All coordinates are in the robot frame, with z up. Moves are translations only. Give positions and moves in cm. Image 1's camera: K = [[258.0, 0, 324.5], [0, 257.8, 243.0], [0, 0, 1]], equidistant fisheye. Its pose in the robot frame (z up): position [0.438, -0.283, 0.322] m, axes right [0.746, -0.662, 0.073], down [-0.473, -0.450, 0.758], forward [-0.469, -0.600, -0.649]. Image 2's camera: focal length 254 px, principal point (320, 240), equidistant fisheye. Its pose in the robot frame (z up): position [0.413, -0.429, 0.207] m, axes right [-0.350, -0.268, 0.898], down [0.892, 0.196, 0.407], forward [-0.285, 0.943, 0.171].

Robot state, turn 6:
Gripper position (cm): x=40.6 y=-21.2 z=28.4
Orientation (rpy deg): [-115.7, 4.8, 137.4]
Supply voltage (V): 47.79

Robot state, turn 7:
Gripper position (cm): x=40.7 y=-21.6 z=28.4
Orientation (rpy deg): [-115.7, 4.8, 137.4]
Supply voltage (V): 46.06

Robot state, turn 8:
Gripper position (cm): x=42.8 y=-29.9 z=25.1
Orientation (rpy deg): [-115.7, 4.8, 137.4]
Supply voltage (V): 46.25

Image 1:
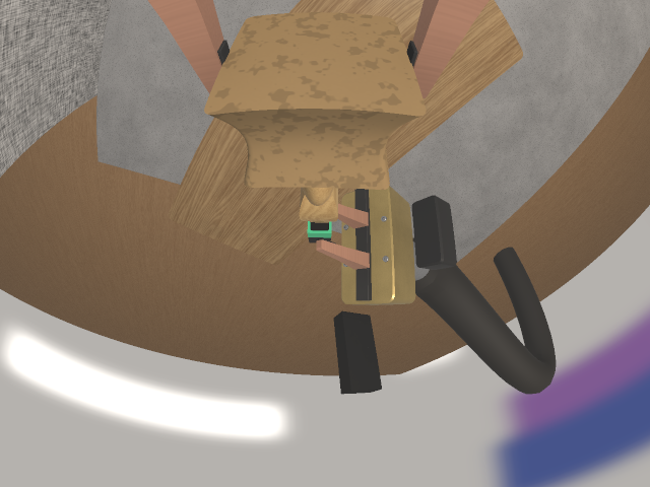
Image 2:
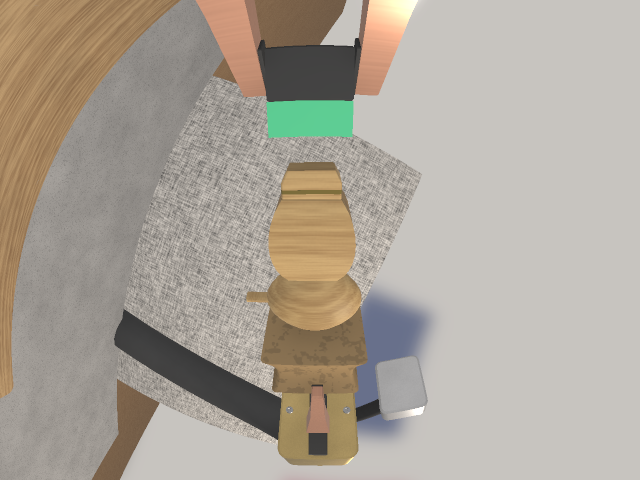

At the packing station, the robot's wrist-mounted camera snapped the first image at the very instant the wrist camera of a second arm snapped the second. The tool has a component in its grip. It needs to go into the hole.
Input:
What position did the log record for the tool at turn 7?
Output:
x=40.7 y=-21.6 z=28.4
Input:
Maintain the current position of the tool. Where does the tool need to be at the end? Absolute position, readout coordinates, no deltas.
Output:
x=42.8 y=-29.9 z=25.1
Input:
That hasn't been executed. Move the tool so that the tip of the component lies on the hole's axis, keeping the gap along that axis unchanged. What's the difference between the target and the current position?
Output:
x=0.0 y=0.0 z=0.0
